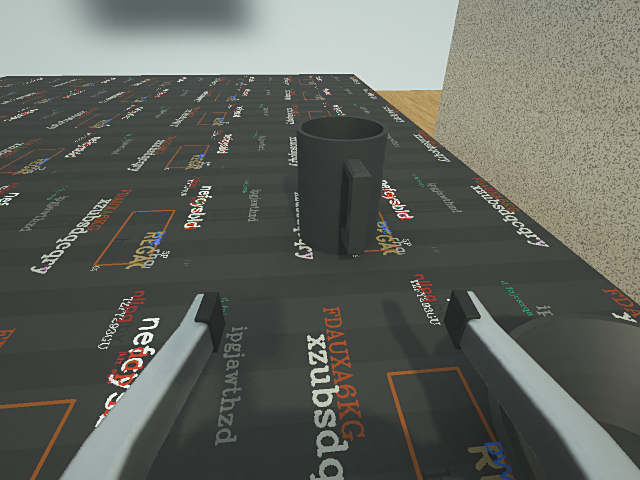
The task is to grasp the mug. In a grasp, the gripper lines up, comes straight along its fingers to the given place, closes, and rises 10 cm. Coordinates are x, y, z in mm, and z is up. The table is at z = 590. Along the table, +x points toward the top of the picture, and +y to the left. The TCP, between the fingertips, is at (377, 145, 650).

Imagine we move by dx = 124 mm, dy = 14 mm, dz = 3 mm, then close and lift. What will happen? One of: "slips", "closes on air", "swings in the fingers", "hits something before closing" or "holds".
holds

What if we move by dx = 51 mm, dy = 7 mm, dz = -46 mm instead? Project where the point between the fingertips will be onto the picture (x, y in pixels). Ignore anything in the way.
(319, 301)

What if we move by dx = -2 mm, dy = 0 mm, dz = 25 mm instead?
(338, 263)
